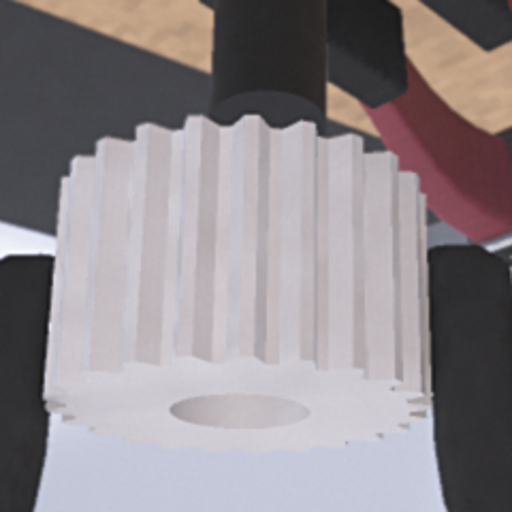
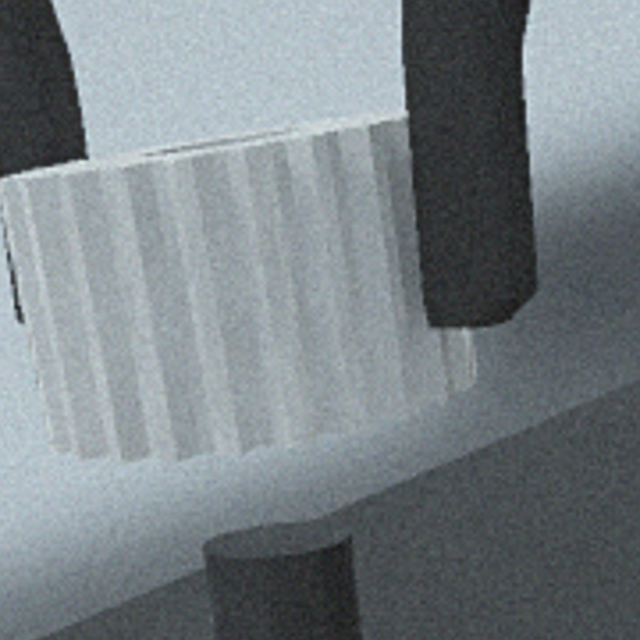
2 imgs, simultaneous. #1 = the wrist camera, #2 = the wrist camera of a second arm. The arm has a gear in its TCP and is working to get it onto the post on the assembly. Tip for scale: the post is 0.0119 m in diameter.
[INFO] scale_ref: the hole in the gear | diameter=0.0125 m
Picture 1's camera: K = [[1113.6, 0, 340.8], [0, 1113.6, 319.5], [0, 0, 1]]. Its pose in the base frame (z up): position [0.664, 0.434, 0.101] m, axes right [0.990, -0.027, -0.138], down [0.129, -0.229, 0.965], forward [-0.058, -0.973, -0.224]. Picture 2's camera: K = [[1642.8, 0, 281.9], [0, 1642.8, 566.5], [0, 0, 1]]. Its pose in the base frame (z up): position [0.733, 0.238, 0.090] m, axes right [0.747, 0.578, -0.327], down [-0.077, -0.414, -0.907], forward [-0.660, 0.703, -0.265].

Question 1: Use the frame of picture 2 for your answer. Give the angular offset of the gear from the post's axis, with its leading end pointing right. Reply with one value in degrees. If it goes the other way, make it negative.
+3

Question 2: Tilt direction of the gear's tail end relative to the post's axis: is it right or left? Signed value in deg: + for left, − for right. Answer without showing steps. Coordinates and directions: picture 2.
+3

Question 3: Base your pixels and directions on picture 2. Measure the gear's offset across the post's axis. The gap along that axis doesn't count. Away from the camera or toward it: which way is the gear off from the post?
away

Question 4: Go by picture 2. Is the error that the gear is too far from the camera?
Yes

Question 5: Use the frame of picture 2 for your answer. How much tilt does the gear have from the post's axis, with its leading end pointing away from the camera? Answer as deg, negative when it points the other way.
+3

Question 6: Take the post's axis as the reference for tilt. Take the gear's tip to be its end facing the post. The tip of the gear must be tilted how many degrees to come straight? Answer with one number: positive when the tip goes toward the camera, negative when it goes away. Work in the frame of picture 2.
+3°

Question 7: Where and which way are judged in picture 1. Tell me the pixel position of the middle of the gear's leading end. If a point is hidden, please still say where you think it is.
(245, 204)

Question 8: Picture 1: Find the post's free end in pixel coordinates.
(268, 125)

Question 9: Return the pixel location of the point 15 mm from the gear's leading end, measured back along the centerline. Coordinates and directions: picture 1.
(241, 355)

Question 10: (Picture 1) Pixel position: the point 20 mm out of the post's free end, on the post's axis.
(264, 307)

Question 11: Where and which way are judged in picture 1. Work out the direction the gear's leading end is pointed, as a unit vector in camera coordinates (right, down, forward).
[0.00, -0.94, 0.33]

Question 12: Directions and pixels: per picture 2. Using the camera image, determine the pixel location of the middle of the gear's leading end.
(262, 405)

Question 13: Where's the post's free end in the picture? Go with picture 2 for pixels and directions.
(276, 539)

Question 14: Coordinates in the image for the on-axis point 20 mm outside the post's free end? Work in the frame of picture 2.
(248, 283)

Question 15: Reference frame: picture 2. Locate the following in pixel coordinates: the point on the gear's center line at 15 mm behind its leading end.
(230, 213)

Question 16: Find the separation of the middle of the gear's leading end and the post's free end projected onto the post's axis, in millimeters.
10.3

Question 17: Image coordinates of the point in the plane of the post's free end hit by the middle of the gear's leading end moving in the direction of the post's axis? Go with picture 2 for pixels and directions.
(276, 531)

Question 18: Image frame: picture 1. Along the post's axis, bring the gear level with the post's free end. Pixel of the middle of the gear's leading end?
(248, 113)

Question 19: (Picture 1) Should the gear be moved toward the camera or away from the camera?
away from the camera

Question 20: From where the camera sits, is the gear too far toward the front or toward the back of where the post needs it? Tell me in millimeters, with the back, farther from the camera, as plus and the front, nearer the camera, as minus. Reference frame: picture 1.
-2.0 mm
